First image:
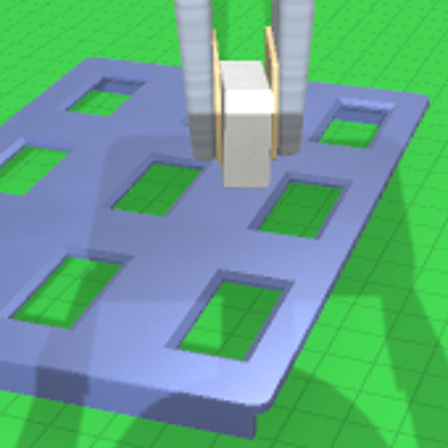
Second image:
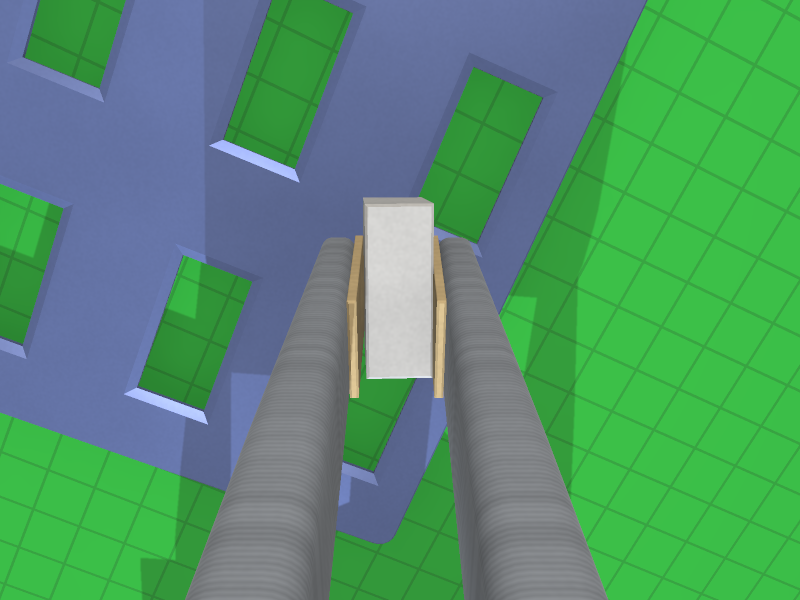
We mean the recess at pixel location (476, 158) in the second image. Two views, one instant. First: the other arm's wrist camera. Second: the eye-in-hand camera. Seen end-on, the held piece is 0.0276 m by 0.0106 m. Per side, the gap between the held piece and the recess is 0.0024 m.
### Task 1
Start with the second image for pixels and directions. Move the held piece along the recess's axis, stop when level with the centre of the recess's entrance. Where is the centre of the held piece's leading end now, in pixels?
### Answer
(390, 251)
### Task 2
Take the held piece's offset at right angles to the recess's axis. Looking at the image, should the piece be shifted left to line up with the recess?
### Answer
No
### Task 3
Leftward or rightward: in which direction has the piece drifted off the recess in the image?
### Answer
Leftward
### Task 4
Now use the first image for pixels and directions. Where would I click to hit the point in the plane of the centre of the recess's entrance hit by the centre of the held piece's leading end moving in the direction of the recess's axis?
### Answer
(242, 240)
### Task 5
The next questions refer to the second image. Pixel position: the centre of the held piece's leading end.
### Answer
(392, 272)
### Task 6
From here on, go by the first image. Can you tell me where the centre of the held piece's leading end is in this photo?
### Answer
(241, 168)
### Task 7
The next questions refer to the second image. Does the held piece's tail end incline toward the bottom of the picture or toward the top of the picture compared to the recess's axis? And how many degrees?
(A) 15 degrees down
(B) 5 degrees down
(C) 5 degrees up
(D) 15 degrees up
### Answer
C
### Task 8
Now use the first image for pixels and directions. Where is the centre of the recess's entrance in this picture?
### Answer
(302, 203)
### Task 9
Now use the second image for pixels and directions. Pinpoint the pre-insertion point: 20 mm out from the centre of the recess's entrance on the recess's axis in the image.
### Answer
(490, 168)
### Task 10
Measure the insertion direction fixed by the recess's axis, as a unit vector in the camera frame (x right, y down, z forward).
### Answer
[-0.02, -0.27, 0.96]
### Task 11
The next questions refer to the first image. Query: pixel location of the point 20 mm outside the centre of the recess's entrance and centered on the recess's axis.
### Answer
(304, 132)
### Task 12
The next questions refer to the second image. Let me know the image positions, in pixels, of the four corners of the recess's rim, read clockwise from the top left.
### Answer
(474, 66), (544, 97), (477, 245), (410, 217)
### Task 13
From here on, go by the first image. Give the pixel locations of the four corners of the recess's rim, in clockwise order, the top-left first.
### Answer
(291, 175), (345, 182), (313, 235), (255, 226)
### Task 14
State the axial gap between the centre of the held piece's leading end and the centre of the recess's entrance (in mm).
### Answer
19.4 mm
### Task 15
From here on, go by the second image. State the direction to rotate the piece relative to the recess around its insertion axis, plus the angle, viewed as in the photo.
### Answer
clockwise, 23°
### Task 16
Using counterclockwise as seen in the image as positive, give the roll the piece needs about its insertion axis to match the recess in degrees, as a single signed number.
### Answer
-23
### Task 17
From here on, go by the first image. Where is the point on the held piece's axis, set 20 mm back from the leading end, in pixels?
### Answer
(243, 85)
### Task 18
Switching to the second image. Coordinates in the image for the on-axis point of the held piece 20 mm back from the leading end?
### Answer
(398, 290)
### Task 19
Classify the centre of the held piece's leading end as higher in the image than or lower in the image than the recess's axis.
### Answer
lower
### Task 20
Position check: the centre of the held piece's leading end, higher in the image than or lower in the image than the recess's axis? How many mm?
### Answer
lower, 19.1 mm
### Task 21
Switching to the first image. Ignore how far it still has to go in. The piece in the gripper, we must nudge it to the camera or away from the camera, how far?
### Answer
Away from the camera, 20.8 mm.
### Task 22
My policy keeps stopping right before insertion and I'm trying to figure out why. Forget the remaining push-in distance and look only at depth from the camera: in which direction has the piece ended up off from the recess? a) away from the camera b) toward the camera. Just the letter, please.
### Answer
b
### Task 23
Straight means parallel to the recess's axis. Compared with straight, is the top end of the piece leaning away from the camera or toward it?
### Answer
Away
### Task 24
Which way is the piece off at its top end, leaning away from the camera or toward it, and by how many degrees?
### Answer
Away from the camera, 5°
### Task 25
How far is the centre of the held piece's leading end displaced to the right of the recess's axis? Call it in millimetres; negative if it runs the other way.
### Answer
-15.4
